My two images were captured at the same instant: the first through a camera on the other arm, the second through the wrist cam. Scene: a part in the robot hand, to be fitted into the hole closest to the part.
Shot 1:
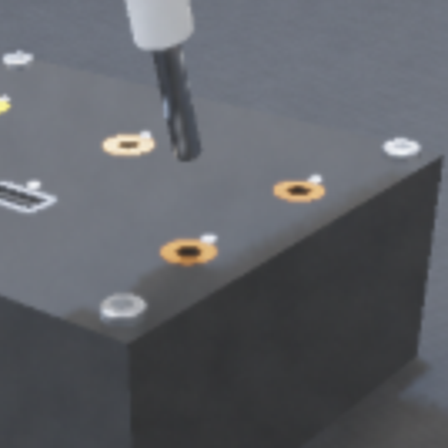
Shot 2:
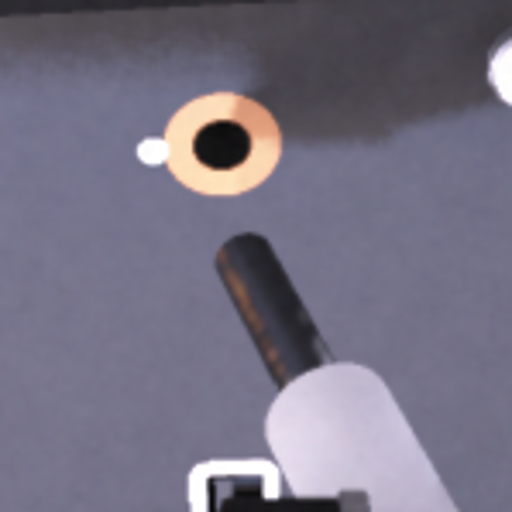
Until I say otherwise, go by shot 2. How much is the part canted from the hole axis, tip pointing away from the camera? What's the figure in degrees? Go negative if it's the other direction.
-1
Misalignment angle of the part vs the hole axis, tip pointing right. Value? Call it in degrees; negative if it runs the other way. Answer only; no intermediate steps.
-15
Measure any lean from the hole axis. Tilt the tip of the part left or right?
Right
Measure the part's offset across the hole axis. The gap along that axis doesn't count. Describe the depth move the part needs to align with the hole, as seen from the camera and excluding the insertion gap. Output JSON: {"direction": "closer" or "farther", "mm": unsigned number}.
{"direction": "farther", "mm": 1}
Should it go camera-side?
No.
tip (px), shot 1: (188, 156)
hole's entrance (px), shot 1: (188, 252)
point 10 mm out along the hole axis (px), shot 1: (188, 187)
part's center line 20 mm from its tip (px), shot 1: (160, 18)
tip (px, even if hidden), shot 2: (240, 253)
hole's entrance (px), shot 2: (222, 145)
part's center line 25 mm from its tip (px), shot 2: (366, 488)
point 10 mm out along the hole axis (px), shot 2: (225, 221)
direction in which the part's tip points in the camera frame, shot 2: [-0.25, -0.66, 0.71]
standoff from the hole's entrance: 15 mm
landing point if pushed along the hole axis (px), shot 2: (234, 136)
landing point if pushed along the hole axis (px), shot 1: (188, 255)
